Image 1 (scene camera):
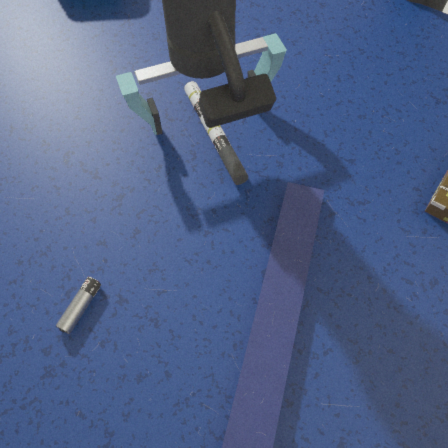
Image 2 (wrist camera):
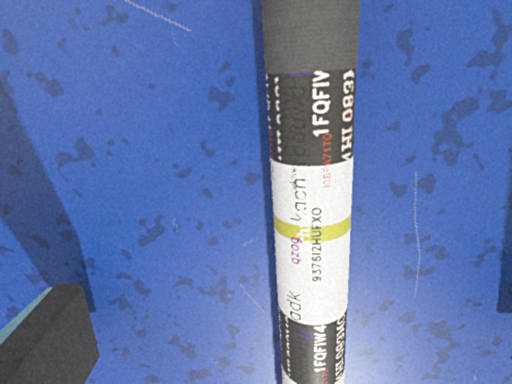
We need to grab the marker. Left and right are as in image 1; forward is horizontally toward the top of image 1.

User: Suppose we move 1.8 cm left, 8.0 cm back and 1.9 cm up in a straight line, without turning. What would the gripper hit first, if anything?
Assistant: Nothing
